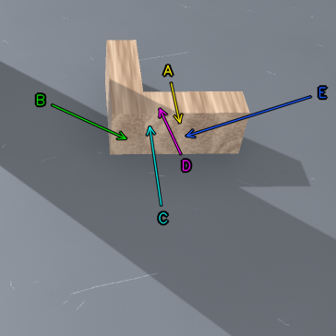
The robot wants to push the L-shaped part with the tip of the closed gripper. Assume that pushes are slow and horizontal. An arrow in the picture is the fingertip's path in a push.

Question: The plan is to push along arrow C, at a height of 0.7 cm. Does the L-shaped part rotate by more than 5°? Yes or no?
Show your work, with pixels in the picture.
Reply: The push goes from [161, 205] to [149, 127].
In the picture, it goes mostly up.
The center of mass is at [152, 106]. Projected to the push's height, it's at [150, 118].
The push's line passes through the center of mass.
Pushing up, through the center of mass, slides it with almost no turn.
Answer: No
